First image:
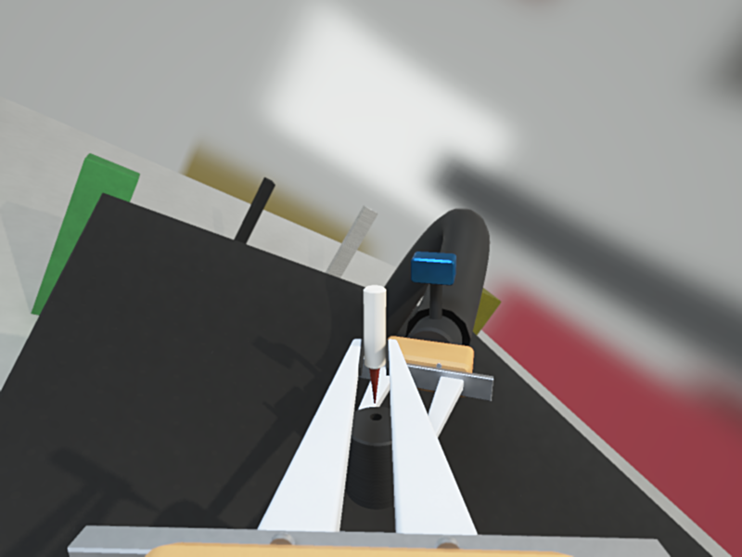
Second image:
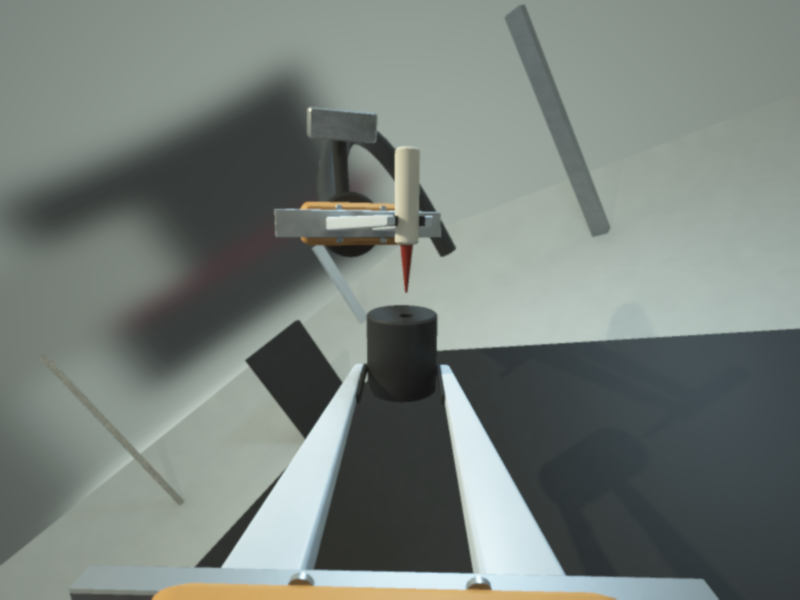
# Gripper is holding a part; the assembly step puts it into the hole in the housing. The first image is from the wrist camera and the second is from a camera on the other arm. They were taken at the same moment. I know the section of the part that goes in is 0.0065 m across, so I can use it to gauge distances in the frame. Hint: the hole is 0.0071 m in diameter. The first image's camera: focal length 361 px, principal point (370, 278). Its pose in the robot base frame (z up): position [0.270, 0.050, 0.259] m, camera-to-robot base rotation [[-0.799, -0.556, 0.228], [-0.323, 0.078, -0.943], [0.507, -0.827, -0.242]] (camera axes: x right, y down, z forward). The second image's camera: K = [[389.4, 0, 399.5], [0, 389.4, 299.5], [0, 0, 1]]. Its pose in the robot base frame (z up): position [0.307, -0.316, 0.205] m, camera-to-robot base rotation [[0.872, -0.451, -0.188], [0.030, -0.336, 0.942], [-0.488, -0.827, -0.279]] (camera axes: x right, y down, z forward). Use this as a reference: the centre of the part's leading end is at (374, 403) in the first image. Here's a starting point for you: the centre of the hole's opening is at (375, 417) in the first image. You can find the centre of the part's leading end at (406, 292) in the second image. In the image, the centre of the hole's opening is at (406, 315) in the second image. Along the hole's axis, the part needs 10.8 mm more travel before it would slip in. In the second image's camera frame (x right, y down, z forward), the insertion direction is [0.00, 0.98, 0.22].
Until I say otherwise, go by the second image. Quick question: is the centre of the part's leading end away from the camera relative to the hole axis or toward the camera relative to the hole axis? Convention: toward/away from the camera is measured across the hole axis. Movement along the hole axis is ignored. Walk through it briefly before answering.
The second image: tip at (406, 292), hole at (406, 315)
The first image: tip at (374, 403), hole at (375, 417)
Let g be the gap along the axis, d the offset away from the second image's camera, and s the offset to the right in the second image
s ≈ -0.2 mm
In the second image it looks 11.3 mm out along the axis: 0.97 g + 0.26 d = 11.3
In the first image it looks 7.2 mm out along the axis: 0.84 g - 0.52 d + 0.16 s = 7.2
Solving: g = 10.7 mm, d = 3.4 mm
Answer: Away

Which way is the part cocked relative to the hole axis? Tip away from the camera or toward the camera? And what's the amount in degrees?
Toward, 3°

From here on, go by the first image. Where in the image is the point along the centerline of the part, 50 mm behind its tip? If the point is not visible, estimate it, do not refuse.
(374, 319)

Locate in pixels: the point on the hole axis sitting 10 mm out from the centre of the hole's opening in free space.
(376, 401)

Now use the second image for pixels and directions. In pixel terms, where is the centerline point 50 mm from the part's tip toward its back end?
(407, 186)

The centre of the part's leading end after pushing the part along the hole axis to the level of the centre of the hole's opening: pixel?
(406, 313)

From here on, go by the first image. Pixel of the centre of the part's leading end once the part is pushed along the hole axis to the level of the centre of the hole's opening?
(374, 420)
